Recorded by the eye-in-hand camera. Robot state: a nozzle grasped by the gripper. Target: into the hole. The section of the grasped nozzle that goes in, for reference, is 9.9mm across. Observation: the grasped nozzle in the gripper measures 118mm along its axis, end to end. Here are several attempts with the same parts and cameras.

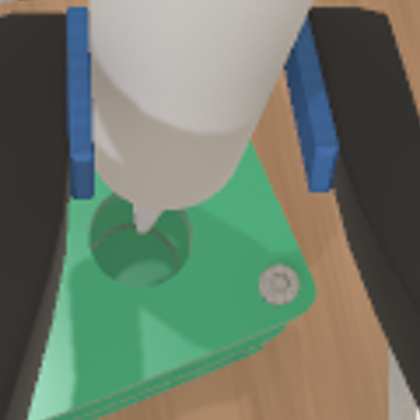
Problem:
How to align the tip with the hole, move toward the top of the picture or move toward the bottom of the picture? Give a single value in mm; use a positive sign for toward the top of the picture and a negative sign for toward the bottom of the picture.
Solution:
0.0
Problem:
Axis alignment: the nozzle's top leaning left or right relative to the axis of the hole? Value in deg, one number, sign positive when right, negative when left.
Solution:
0
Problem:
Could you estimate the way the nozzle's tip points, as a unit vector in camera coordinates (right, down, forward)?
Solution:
[0.00, 0.38, 0.93]

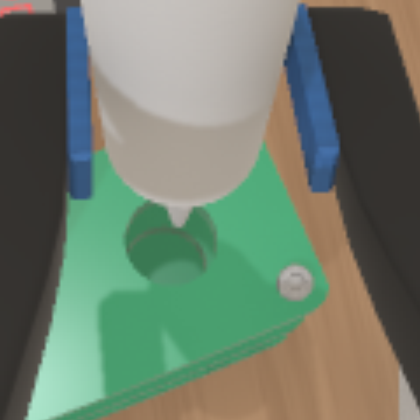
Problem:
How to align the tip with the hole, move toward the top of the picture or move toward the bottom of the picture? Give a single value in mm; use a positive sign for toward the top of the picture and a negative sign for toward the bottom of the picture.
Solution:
3.1
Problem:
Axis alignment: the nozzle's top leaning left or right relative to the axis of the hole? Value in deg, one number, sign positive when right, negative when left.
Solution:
-2
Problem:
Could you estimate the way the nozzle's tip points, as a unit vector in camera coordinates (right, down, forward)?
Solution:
[0.07, 0.37, 0.93]

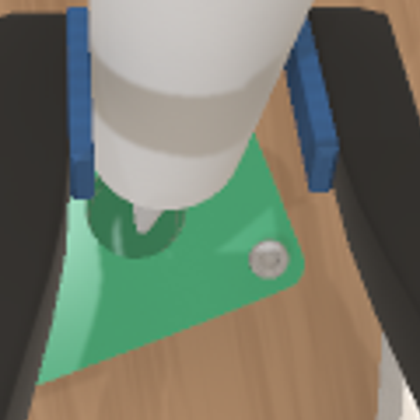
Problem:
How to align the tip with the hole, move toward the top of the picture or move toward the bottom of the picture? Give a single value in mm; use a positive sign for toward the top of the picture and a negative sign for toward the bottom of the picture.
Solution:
3.4
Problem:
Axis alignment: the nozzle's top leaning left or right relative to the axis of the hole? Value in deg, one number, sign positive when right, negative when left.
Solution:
2
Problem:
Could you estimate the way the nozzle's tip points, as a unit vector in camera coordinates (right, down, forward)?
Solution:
[0.00, 0.38, 0.93]

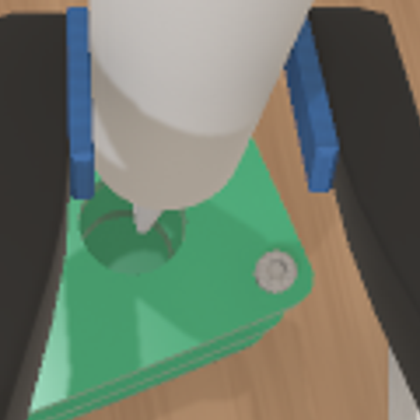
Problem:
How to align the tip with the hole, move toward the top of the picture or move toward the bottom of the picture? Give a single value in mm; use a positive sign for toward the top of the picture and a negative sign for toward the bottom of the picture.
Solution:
0.9
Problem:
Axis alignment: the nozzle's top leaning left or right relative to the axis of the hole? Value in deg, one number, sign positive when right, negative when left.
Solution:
0
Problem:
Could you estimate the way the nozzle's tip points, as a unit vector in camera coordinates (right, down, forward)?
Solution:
[0.00, 0.38, 0.93]

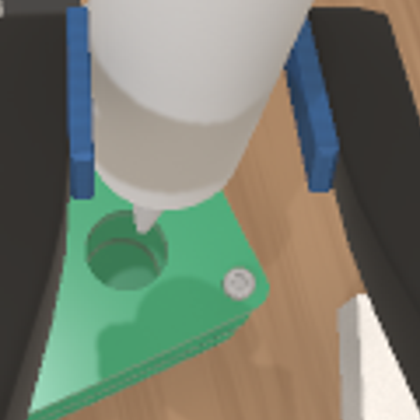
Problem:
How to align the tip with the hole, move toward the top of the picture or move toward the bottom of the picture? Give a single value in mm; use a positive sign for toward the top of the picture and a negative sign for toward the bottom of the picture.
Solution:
7.5
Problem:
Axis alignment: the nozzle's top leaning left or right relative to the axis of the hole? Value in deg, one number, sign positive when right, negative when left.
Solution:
0
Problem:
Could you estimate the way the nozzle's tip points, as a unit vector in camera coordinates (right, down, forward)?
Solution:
[0.00, 0.38, 0.93]

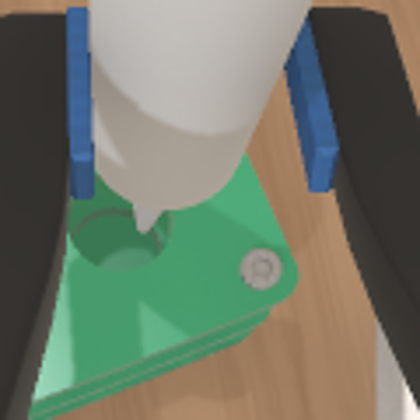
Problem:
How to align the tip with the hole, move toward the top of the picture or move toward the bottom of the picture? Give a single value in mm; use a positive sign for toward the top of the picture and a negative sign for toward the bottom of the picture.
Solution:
1.8
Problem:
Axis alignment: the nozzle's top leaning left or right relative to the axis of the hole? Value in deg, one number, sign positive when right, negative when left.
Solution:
0
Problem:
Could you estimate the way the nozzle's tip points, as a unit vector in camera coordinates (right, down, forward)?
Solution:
[0.00, 0.38, 0.93]

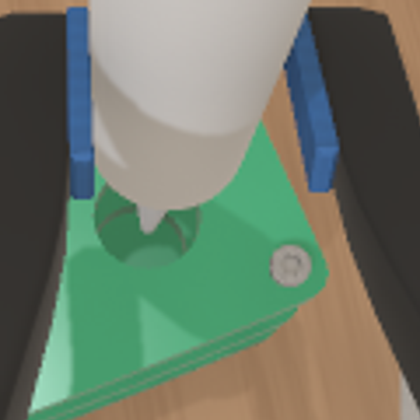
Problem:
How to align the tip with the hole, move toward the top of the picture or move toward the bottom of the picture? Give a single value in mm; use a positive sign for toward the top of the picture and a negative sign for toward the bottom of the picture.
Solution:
1.7
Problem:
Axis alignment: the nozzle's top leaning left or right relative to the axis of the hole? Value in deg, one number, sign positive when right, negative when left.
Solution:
0
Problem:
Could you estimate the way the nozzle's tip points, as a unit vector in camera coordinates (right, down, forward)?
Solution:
[0.01, 0.38, 0.93]

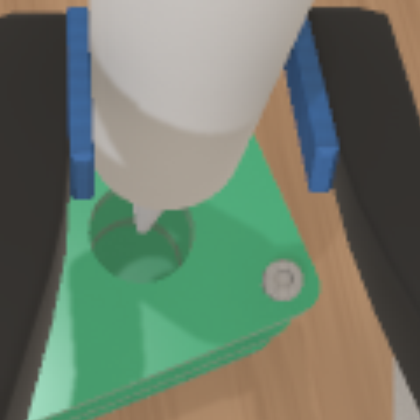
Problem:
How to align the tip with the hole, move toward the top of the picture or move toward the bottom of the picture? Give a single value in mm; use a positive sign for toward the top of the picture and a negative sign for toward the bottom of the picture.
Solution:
0.0
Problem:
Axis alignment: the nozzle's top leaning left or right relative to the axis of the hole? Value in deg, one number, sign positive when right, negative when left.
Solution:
0
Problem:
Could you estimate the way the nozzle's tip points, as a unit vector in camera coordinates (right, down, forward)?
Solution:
[0.00, 0.38, 0.93]
